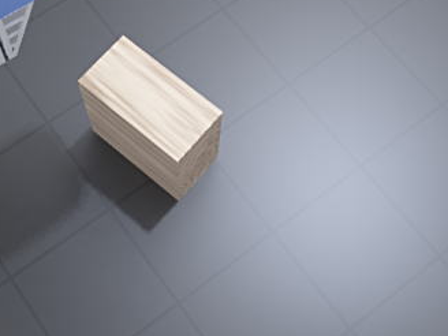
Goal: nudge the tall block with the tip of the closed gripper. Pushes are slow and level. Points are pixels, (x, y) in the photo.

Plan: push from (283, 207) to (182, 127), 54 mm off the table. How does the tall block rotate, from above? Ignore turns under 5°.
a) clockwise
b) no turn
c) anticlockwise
b

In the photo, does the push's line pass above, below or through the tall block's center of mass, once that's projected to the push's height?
Through it

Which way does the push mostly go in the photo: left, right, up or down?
left
